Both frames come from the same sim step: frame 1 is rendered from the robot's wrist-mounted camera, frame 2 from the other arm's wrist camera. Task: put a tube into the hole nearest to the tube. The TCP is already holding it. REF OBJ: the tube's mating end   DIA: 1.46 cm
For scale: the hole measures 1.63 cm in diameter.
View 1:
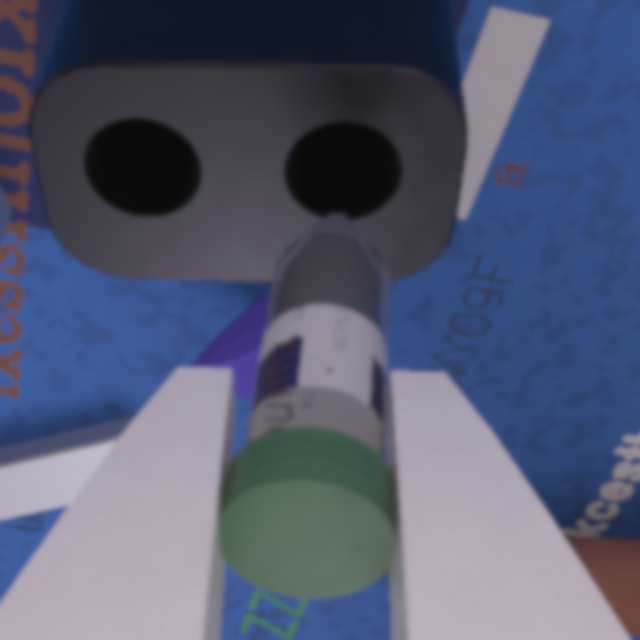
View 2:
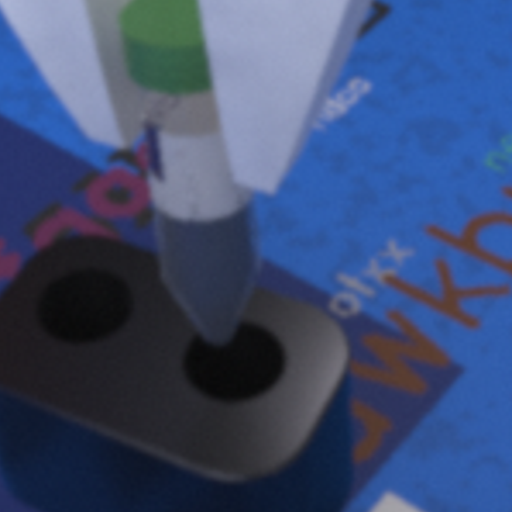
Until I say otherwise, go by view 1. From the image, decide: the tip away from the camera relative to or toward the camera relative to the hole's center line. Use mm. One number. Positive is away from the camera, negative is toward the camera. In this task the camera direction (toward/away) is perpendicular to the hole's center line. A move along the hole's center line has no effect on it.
2.6
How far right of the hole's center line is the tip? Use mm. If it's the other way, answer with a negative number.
-0.9
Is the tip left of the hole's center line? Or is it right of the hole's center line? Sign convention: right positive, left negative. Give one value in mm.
-0.9
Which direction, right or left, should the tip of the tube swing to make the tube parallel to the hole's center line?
left
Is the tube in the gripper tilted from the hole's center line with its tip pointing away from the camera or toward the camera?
away
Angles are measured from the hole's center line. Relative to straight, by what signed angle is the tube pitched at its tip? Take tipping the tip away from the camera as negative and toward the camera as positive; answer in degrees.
-5.6°
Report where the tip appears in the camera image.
[336, 224]
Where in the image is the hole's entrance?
[342, 173]
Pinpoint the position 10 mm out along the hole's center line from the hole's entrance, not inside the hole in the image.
[343, 218]
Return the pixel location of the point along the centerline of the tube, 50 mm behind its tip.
[310, 495]
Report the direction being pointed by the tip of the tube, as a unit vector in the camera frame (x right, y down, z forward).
[0.09, -0.69, 0.71]
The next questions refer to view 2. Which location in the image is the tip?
[218, 336]
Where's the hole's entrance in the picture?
[234, 360]
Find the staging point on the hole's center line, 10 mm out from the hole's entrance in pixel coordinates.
[229, 316]
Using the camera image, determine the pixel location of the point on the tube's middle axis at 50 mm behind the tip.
[188, 53]
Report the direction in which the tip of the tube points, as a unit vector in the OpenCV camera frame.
[0.11, 0.86, 0.49]
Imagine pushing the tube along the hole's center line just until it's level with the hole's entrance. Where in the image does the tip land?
[222, 371]
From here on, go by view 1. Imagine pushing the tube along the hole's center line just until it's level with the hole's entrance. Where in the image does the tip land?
[336, 188]
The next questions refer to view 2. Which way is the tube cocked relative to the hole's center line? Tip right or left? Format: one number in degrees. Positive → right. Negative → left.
0.0
